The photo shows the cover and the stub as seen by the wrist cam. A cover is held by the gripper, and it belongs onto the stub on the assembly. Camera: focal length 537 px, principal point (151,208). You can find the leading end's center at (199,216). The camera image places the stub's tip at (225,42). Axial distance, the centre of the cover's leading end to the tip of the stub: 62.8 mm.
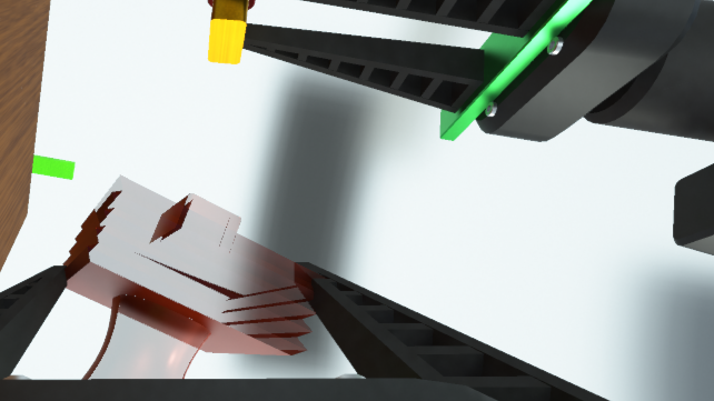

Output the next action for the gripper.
Tilt the cover's rear end 13° to the right, pivoting on its leading end. Turn it 21° anticlockwise, as seen from its rear end. Shift the cover 1.8 mm to the right. Then push it straight on.
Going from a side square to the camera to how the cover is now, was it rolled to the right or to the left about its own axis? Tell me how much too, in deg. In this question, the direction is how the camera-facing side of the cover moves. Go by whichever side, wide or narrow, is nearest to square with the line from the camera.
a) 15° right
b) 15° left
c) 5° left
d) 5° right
a
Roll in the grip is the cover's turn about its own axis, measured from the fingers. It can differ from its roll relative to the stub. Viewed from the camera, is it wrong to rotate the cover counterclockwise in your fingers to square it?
No
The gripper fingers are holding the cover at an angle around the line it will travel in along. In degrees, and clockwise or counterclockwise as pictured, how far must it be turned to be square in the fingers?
21 degrees, counterclockwise
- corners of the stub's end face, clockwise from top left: (210,18), (246,21), (239,64), (207,62)
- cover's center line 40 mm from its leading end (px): (148,344)
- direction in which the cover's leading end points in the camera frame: [0.37, -0.87, 0.33]
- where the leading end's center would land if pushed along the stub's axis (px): (220,43)
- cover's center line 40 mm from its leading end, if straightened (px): (182,354)
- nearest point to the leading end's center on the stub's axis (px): (205,216)
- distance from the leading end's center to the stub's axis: 1.9 mm
